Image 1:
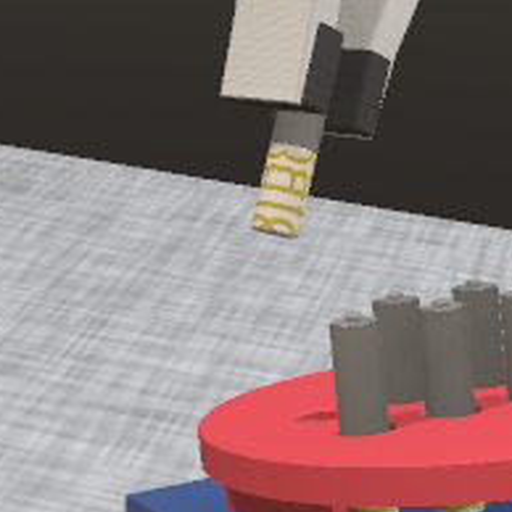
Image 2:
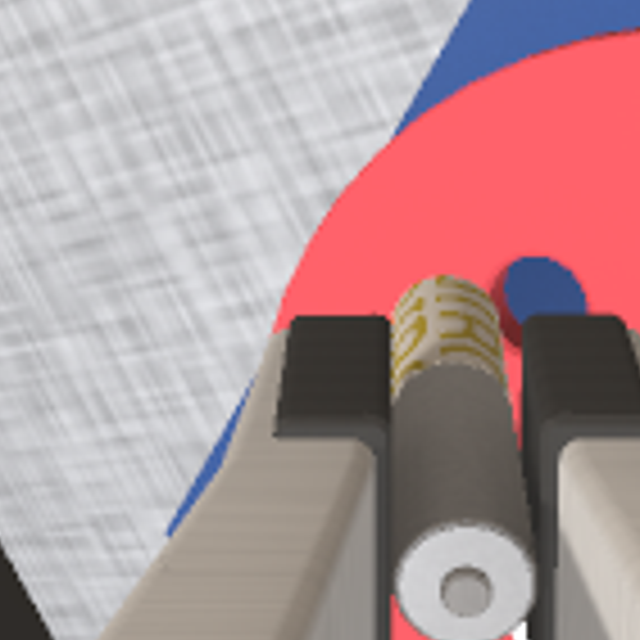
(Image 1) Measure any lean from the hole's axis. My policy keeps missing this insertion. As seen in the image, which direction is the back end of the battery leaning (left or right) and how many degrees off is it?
Right, 19 degrees
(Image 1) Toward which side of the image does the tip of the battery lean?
Left
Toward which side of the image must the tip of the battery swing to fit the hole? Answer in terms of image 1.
Right
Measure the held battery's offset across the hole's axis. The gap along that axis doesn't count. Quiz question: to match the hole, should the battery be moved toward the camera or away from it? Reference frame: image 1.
Toward it
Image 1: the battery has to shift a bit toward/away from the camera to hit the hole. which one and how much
toward, 5.8 mm
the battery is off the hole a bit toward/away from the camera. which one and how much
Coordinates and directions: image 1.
away, 5.8 mm
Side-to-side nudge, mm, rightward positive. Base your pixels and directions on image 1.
6.5 mm
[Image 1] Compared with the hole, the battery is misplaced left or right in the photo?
Left
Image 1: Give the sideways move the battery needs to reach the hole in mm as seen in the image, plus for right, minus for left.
+6.5 mm
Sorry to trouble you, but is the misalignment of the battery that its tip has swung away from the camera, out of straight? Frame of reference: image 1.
No
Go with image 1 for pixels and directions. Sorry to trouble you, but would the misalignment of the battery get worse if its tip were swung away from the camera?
No
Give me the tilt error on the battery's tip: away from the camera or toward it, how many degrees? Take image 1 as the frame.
Toward the camera, 10°
